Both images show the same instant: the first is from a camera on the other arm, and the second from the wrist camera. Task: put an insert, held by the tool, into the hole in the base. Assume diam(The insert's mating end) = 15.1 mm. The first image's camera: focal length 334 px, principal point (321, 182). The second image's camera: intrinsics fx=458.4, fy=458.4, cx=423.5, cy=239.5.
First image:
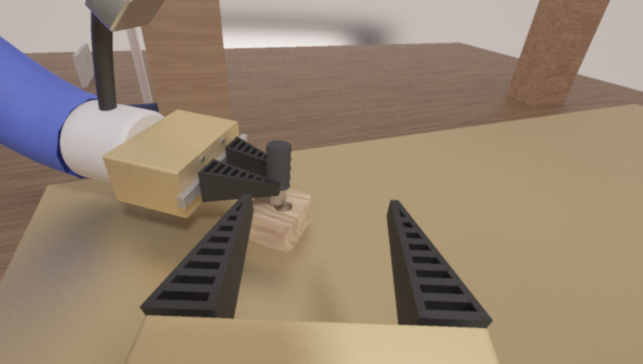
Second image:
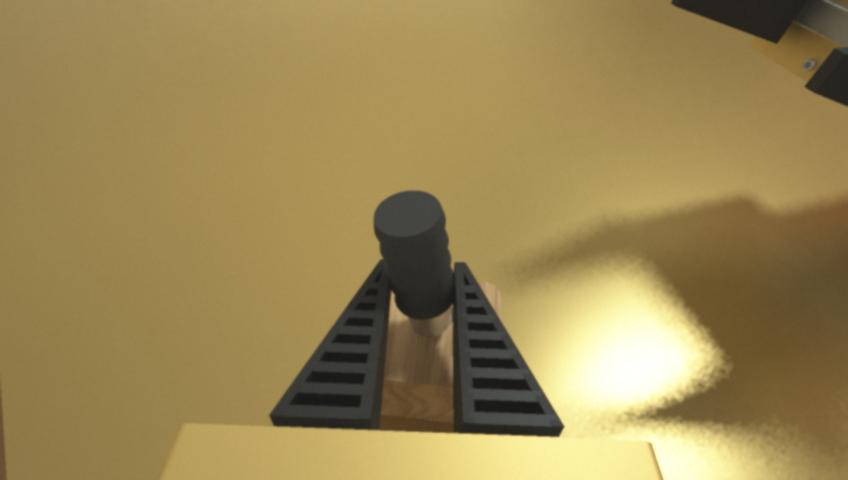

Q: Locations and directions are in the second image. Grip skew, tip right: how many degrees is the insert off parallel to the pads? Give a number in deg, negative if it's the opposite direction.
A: 9
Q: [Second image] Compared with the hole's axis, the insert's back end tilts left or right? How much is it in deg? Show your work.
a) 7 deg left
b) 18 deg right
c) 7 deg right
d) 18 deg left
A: Tip at (430, 320)
50 mm back along its center line: (408, 219)
If it were straight, that would be at (429, 218)
The difference has a component of 20.7 px left
At about 3.5 px/mm, that's 20.7 / 3.5 = 5.9 mm
Its back end leans asin(5.9 / 50) = 7° that way, so its tip points right
Answer: a
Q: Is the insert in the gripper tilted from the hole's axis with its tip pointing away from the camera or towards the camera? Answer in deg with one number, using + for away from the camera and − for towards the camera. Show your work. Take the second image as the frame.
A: If it were straight, the insert would be seen about 35° from end-on
It's seen about 35° from end-on
Its back end leans 35 - 35 = 0°
Answer: 0
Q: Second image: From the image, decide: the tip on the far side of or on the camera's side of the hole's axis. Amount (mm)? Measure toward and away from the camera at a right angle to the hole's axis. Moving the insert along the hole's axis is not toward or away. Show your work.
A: The second image: tip at (430, 320), hole at (431, 313)
The first image: tip at (277, 201), hole at (283, 205)
Let g be the gap along the axis, d the offset away from the second image's camera, and s the offset to the right in the second image
s ≈ -0.3 mm
In the second image it looks -2.2 mm out along the axis: 0.58 g + 0.81 d = -2.2
In the first image it looks 4.1 mm out along the axis: 0.8 g - 0.2 d - 0.56 s = 4.1
Solving: g = 3.6 mm, d = -5.3 mm
Answer: Camera's side, 5.3 mm
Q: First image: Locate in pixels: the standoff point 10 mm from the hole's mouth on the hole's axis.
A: (283, 196)
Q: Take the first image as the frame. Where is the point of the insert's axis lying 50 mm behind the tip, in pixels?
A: (279, 147)
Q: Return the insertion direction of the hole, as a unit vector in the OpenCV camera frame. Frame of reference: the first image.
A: [-0.05, 0.84, 0.53]
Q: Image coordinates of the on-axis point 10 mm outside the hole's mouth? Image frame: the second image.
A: (431, 297)
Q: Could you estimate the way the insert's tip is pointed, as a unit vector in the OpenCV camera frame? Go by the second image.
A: [0.13, 0.70, 0.70]
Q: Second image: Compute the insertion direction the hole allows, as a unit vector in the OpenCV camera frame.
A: [0.02, 0.70, 0.71]
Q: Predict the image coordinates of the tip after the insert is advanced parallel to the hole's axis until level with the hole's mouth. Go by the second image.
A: (430, 325)
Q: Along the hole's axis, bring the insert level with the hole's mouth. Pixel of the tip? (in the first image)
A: (277, 204)
